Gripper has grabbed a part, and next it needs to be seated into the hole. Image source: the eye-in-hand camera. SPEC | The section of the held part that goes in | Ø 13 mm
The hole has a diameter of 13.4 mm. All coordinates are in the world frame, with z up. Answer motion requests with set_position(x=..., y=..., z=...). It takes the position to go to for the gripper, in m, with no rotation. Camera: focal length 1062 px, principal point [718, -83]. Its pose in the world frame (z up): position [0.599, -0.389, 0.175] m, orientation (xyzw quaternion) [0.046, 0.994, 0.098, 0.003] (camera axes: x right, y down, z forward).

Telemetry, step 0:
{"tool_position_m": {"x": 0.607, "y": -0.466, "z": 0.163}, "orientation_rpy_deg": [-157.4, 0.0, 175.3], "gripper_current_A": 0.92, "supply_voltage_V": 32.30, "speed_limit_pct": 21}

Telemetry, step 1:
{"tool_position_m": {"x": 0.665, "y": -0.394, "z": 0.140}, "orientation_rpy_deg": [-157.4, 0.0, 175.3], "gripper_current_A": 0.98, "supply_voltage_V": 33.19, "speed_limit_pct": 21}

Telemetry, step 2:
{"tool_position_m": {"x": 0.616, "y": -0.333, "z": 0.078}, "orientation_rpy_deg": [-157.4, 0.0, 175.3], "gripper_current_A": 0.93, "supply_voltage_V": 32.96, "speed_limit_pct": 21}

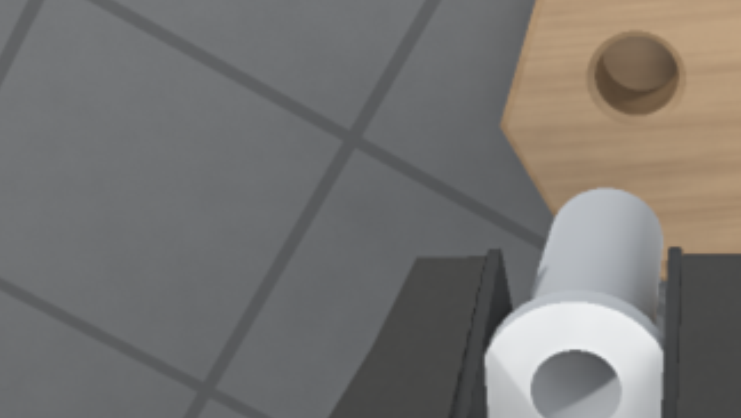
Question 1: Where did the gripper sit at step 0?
{"x": 0.607, "y": -0.466, "z": 0.163}
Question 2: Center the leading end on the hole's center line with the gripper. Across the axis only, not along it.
set_position(x=0.616, y=-0.336, z=0.078)
